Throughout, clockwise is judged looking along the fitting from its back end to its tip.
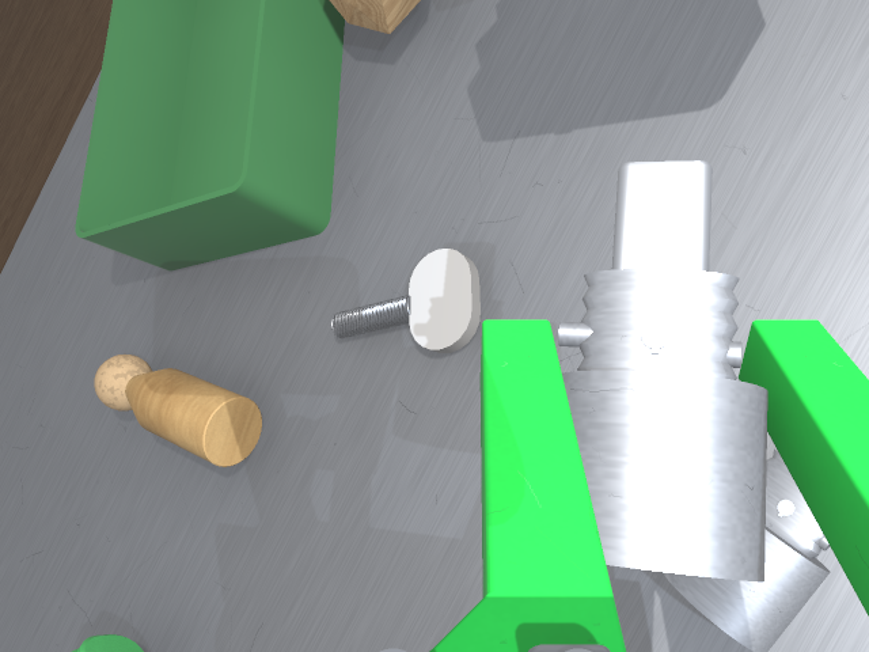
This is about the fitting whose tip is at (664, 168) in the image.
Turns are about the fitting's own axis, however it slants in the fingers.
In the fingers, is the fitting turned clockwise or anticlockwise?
anticlockwise
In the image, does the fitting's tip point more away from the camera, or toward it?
away
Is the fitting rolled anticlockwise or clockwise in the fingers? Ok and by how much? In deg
anticlockwise, 17°
